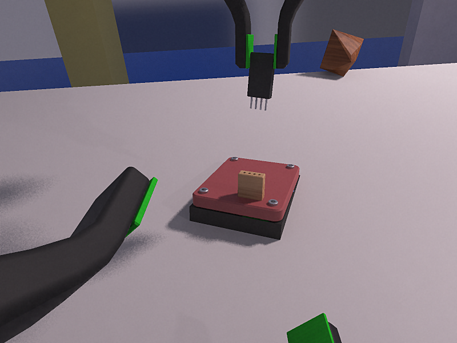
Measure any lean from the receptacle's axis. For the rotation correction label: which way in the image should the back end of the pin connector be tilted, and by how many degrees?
Left, 3°
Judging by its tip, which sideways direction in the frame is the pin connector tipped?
Left
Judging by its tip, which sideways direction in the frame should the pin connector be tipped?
Right
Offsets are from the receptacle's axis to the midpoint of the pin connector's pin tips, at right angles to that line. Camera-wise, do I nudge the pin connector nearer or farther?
nearer
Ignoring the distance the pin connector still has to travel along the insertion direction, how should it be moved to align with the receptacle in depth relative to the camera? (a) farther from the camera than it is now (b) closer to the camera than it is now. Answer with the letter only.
b
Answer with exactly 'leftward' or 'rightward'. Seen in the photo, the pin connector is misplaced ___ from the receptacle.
rightward
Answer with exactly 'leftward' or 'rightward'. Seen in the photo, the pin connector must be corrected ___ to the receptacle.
leftward
